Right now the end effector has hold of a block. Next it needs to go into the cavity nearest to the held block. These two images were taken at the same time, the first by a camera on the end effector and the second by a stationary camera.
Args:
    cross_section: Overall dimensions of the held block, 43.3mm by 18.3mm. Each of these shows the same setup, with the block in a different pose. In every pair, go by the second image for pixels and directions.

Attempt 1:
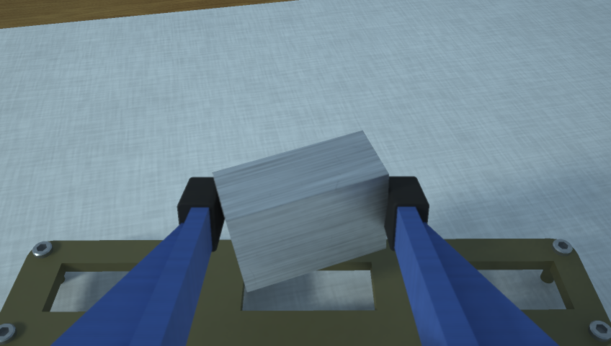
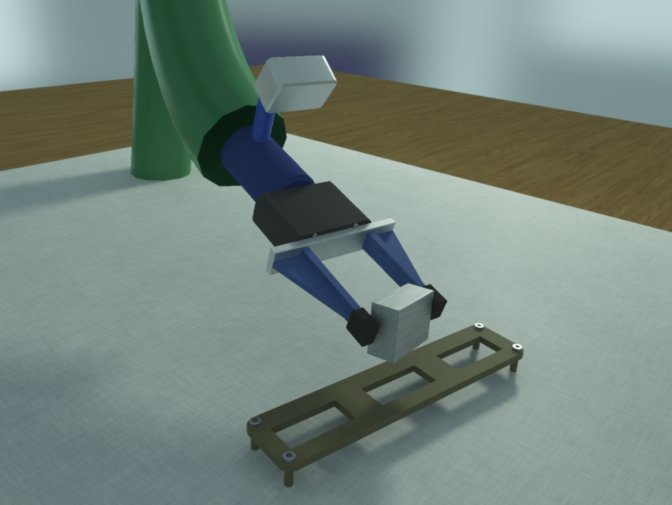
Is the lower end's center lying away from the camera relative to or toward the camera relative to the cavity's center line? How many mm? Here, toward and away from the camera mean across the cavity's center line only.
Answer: Away, 3 mm
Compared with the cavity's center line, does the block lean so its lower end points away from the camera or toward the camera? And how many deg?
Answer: Toward, 6.1°
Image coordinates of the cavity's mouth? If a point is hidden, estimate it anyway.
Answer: [399, 384]
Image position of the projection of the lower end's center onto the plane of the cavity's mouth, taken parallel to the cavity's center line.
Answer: [395, 381]
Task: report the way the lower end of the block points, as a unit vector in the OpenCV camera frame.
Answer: [-0.07, 0.95, 0.31]

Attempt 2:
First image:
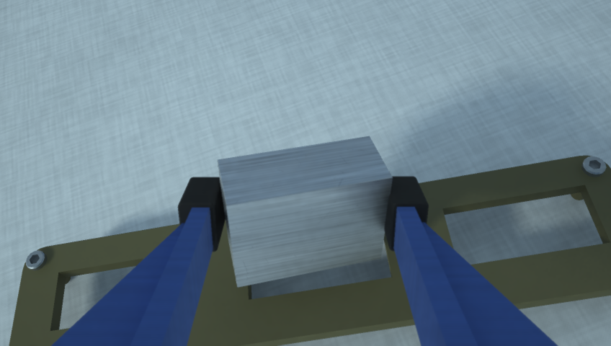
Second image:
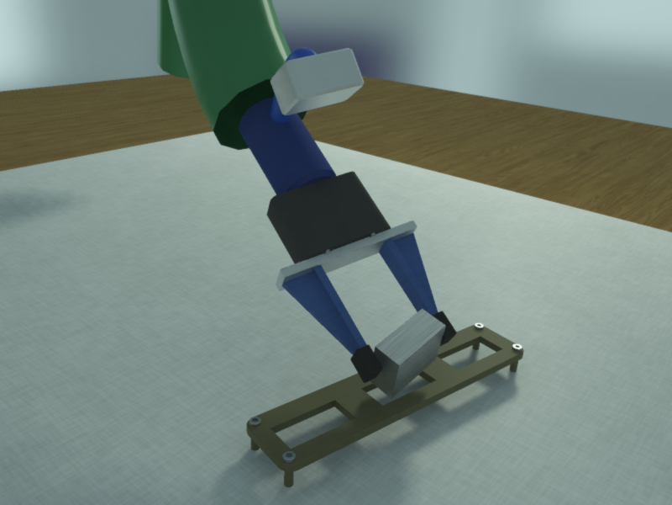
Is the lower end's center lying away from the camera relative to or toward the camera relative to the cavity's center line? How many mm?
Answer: Away, 2 mm
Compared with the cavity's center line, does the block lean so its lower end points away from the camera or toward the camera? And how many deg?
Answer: Away, 18.8°
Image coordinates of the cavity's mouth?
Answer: [399, 384]
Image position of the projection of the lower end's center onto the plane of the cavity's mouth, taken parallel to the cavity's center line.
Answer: [401, 382]
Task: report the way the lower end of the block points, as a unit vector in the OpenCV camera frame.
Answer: [-0.07, 0.73, 0.68]

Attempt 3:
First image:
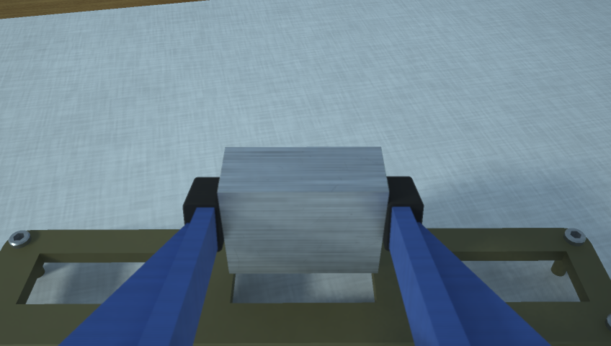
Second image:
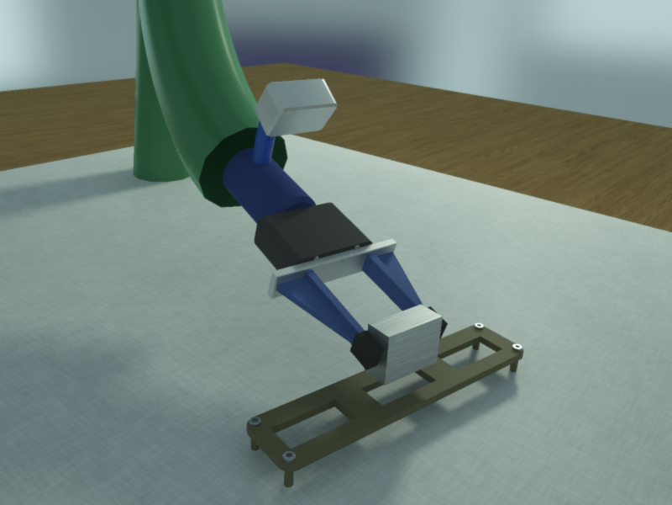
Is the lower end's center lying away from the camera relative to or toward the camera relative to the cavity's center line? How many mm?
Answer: 0 mm
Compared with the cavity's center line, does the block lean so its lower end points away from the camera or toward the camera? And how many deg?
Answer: 0.0°
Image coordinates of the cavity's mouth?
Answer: [399, 384]
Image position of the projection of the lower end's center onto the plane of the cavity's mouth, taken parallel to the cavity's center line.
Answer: [399, 384]
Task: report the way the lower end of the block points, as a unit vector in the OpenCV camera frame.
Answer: [-0.05, 0.91, 0.40]

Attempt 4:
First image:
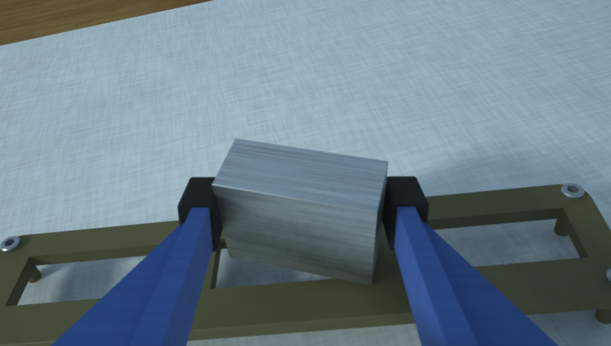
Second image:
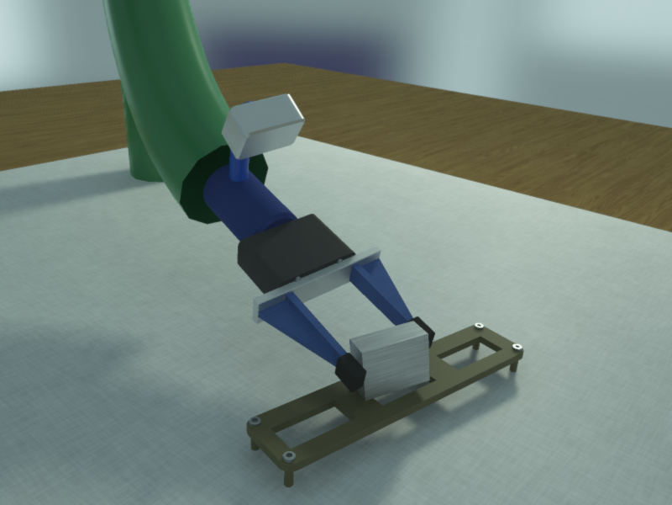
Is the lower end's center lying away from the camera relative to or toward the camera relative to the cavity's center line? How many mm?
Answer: Toward, 5 mm
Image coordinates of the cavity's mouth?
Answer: [399, 384]
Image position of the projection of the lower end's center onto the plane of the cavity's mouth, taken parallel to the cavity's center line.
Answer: [390, 388]
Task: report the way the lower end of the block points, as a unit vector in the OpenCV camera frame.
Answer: [0.08, 0.92, 0.39]

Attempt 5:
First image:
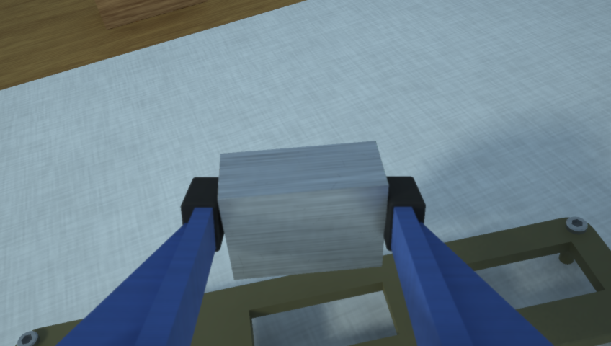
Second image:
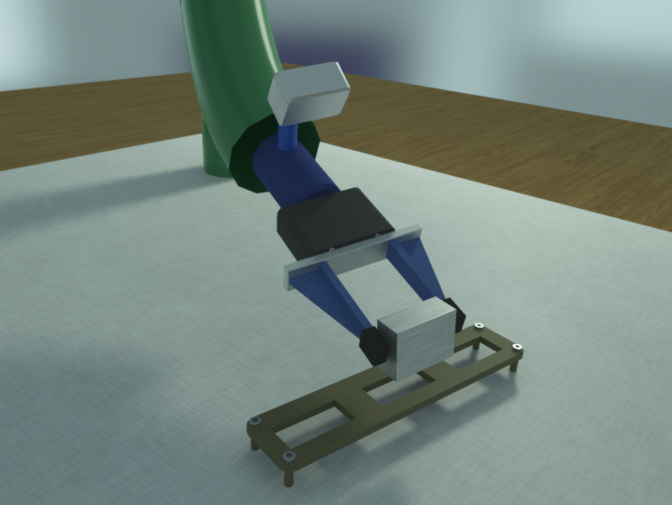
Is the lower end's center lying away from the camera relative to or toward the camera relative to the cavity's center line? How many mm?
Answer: Toward, 7 mm
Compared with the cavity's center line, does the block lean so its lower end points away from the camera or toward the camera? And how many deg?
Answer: Away, 3.6°
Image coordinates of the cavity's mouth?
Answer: [399, 384]
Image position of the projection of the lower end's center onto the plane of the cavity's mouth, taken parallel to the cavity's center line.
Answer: [411, 393]
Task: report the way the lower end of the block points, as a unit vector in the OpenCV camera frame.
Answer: [0.03, 0.89, 0.45]
